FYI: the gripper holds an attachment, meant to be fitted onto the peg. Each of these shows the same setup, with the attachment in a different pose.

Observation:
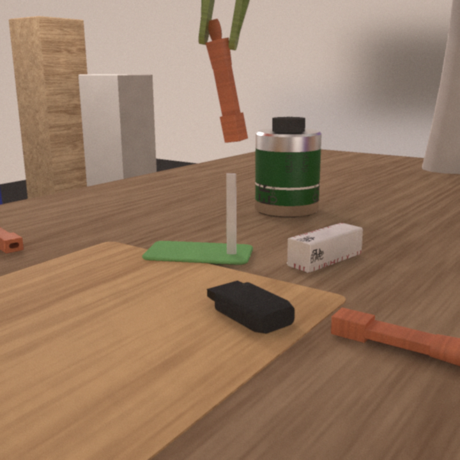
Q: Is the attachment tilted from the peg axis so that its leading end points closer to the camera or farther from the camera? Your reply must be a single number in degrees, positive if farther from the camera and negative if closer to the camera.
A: -1

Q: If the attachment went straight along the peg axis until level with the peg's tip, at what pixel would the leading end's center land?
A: [236, 173]

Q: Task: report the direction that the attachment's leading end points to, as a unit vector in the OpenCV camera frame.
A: [0.19, 0.95, 0.26]

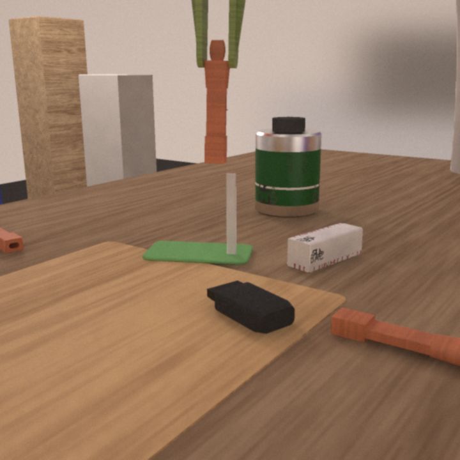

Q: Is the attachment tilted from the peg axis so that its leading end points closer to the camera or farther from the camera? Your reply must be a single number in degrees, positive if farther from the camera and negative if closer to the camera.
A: -1

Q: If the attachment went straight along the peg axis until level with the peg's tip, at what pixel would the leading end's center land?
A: [215, 175]

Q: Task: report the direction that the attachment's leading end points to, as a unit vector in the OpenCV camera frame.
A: [-0.02, 0.97, 0.25]

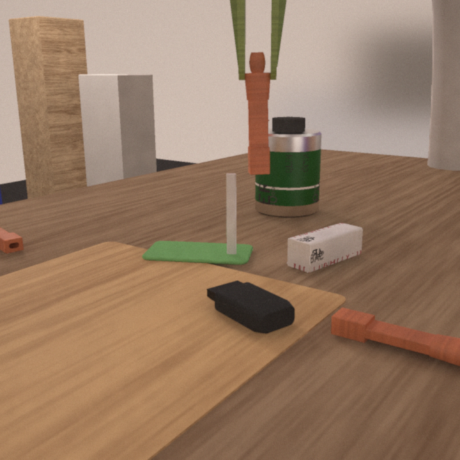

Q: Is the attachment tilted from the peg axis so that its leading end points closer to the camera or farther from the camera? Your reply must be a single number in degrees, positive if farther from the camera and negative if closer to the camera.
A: 1

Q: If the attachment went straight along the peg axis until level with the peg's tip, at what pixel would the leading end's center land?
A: [259, 174]

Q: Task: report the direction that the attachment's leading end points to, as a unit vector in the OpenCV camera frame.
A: [0.03, 0.96, 0.29]

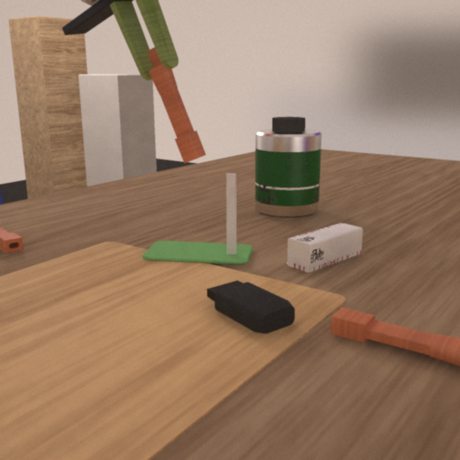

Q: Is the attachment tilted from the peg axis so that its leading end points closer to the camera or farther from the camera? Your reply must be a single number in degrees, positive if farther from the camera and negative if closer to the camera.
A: -7

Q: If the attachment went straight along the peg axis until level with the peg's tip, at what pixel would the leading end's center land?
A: [195, 173]

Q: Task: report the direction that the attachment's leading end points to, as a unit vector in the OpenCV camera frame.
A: [0.36, 0.92, 0.15]

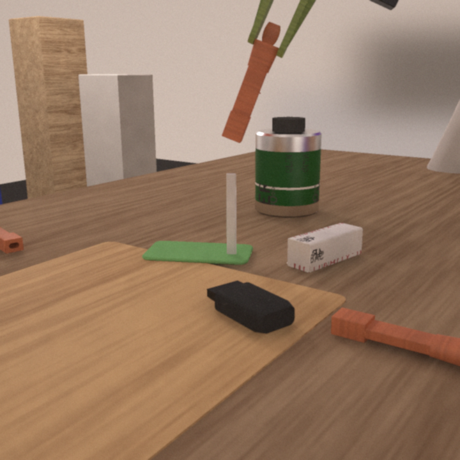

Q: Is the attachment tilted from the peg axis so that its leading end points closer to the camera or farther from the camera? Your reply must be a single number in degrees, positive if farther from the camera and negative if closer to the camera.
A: 3

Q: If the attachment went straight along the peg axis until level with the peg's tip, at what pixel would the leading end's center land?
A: [231, 173]

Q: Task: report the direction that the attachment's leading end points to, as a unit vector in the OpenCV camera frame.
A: [-0.35, 0.88, 0.31]

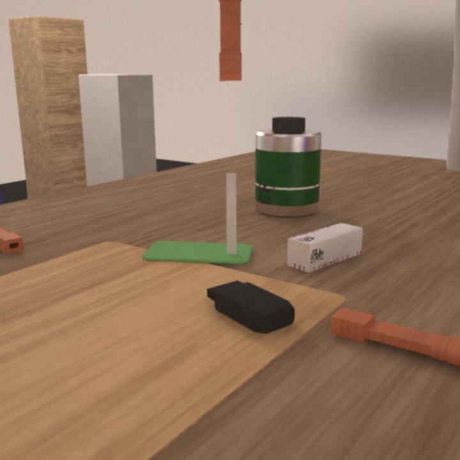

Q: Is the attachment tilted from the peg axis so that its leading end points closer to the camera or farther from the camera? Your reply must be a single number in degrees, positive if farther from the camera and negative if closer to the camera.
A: 0

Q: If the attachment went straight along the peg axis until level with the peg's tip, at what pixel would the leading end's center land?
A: [231, 173]

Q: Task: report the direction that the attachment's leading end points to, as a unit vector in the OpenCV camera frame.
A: [0.01, 0.96, 0.28]

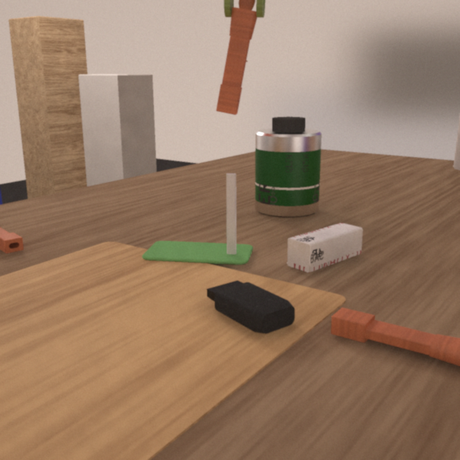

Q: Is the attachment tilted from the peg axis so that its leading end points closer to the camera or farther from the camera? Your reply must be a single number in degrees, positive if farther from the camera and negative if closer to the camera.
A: 1

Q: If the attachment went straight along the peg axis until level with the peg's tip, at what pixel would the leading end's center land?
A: [227, 172]

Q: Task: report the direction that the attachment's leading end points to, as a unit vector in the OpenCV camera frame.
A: [-0.18, 0.94, 0.29]

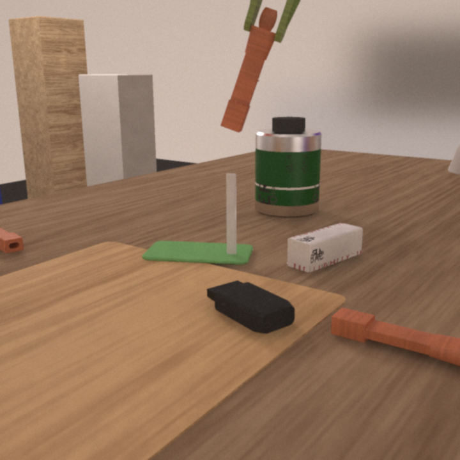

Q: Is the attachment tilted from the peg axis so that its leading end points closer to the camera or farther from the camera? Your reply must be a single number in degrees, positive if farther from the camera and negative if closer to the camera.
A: 4

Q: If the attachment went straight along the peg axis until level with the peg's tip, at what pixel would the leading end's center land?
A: [231, 174]

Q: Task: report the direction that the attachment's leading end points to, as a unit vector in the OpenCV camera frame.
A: [-0.32, 0.89, 0.33]
